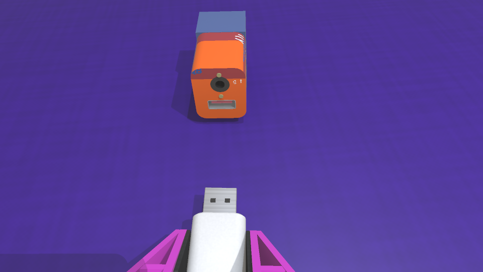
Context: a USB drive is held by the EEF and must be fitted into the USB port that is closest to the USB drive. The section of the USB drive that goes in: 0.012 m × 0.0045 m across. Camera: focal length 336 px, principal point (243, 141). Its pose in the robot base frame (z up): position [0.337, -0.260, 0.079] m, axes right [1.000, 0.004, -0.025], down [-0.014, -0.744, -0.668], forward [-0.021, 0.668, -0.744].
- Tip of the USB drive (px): (221, 190)
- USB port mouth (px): (221, 104)
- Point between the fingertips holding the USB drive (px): (218, 246)
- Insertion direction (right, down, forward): [0.00, -0.74, 0.67]
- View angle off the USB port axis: 42°
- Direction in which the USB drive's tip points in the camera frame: [0.00, -0.74, 0.67]
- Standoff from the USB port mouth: 44.9 mm
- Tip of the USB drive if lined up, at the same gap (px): (216, 185)
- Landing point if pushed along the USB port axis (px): (225, 110)
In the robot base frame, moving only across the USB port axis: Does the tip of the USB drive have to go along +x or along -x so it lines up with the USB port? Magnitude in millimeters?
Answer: -x, 1.5 mm
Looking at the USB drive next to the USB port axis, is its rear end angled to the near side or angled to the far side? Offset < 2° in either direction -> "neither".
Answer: neither
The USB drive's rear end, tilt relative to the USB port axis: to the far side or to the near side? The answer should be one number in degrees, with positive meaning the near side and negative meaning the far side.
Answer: 0
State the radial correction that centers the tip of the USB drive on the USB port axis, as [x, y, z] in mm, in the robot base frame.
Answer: [-1.5, 0.0, 3.6]
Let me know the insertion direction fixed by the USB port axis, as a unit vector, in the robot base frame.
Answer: [0.00, 1.00, 0.00]
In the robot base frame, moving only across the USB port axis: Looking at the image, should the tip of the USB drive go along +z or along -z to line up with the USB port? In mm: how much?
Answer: +z, 3.6 mm
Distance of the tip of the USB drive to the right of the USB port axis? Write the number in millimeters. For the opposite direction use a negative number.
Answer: 1.9
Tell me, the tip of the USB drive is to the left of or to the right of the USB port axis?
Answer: Right
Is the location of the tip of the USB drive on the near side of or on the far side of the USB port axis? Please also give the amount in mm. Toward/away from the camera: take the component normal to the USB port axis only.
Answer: Far side, 3.4 mm
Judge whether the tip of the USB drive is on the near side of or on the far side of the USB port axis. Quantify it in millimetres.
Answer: Far side, 3.4 mm
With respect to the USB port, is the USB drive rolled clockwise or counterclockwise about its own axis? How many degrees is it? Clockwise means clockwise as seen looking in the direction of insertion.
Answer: Clockwise, 3°
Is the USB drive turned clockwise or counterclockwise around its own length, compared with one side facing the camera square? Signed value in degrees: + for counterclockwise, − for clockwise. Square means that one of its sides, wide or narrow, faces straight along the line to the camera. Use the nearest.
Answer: 3
